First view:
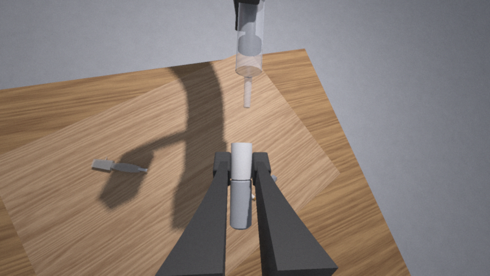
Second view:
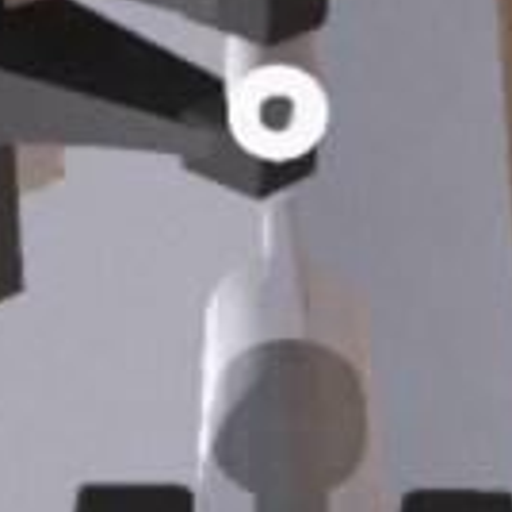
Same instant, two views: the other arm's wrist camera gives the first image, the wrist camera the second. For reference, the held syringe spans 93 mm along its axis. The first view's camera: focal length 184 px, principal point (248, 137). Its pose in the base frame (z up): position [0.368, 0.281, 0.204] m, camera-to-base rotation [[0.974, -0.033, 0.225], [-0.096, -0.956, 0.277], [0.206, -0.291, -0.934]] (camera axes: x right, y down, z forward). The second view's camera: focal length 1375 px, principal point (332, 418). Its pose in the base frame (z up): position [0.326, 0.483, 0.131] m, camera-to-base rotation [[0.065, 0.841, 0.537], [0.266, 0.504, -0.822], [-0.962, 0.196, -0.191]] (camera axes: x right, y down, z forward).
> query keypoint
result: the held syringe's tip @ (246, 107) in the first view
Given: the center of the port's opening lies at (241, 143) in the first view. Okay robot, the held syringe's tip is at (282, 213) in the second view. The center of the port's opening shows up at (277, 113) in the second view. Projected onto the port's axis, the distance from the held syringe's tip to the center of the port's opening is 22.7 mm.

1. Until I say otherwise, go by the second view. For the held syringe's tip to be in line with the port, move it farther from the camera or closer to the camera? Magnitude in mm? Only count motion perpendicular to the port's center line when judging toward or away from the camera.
closer, 3.0 mm
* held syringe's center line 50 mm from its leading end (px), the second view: (290, 483)
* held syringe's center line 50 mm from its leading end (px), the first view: (250, 32)

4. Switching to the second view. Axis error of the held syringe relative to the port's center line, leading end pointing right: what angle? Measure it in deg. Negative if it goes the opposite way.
1.5
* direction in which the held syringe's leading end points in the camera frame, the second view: [-0.04, -0.61, 0.79]
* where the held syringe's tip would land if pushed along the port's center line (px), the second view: (275, 134)
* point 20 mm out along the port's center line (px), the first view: (241, 111)
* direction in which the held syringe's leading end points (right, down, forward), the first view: [-0.05, 1.00, -0.08]
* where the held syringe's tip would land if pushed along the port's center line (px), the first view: (246, 143)

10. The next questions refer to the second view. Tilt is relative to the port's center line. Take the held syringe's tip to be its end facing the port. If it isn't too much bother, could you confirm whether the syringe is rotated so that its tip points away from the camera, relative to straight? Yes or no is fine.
No

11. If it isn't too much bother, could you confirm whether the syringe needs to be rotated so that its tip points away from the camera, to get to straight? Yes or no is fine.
Yes
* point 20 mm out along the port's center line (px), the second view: (284, 180)
